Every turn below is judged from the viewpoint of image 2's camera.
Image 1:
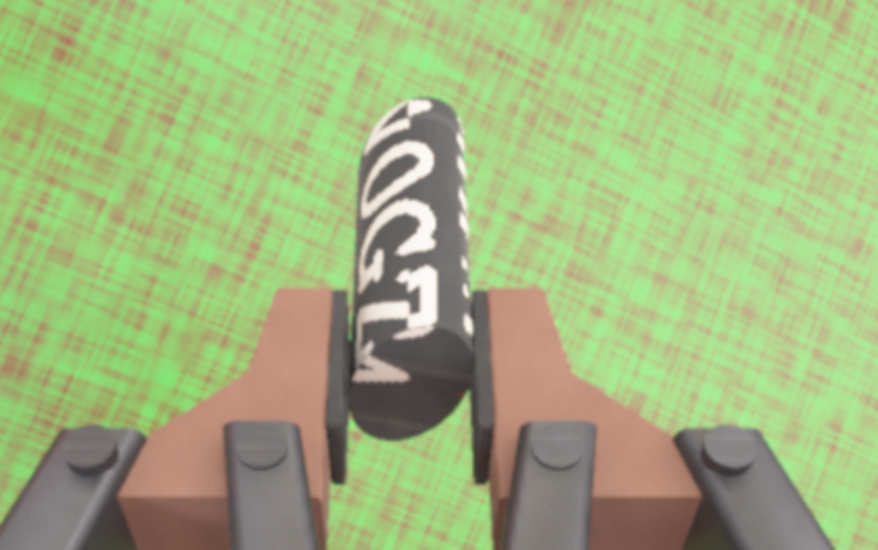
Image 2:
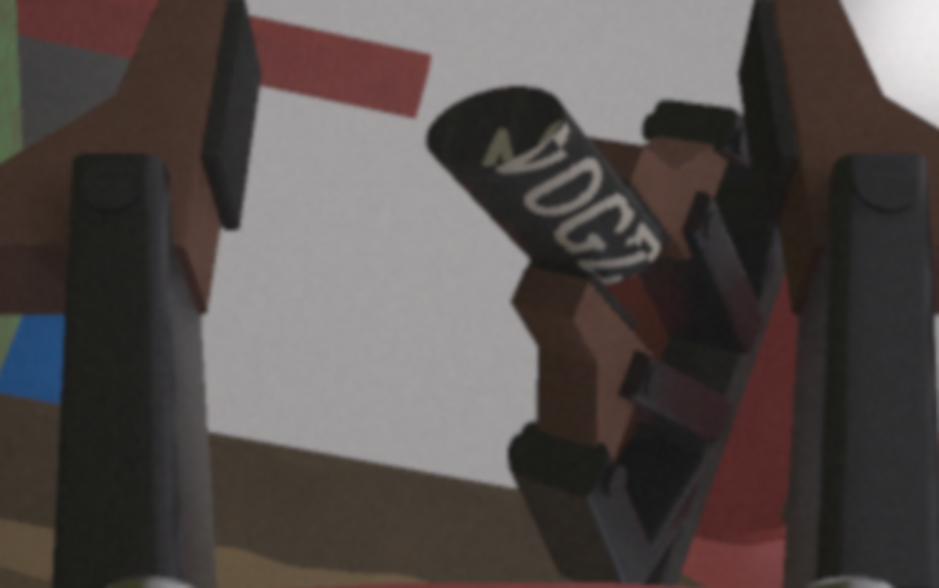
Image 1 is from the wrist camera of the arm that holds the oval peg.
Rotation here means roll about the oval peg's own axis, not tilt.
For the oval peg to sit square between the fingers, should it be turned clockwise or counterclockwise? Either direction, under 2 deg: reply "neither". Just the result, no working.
Clockwise
